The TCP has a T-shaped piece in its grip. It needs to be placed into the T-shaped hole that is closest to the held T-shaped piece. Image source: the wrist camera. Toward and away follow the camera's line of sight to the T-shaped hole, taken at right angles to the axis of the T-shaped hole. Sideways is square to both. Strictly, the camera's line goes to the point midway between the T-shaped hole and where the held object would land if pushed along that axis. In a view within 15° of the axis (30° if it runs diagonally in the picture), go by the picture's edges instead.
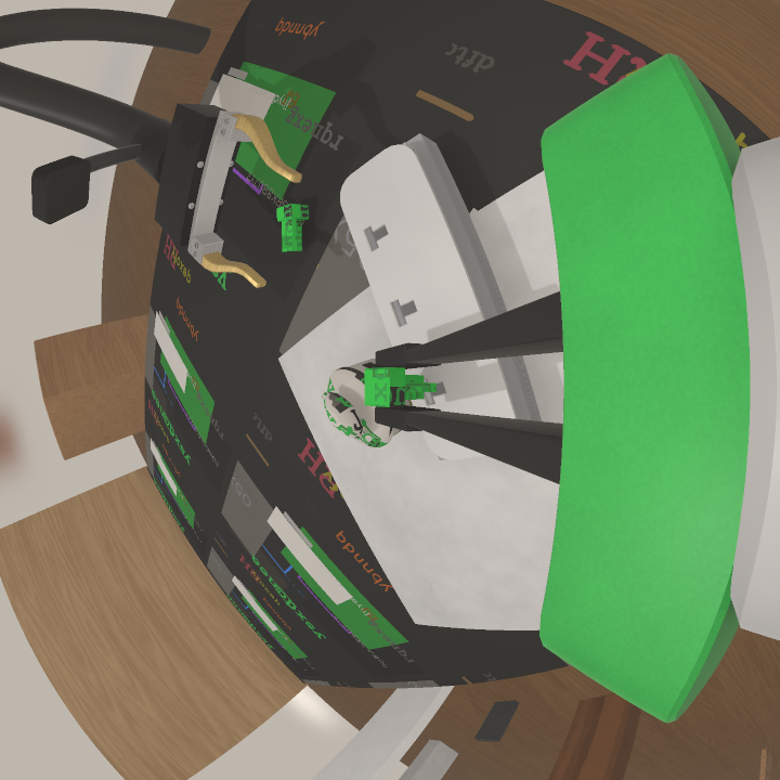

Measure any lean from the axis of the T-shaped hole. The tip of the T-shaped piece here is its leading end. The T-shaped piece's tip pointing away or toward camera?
toward
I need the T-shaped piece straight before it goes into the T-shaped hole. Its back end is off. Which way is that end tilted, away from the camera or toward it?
Away from the camera.
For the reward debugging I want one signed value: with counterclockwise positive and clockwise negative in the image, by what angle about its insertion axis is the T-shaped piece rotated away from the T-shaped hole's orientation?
-13°
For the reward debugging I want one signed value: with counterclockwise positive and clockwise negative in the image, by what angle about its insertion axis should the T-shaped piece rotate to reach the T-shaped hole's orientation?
13°
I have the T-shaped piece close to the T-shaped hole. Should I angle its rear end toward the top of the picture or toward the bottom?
Bottom
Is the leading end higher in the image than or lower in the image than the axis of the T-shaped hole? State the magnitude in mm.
Higher, 3.2 mm
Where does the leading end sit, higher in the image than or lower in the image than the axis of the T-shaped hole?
Higher
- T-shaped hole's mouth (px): [433, 390]
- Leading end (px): [427, 387]
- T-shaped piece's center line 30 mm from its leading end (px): [386, 387]
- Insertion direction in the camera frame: [0.56, -0.26, 0.79]
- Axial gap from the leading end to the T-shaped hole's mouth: 3.5 mm
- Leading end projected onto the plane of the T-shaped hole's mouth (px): [430, 385]
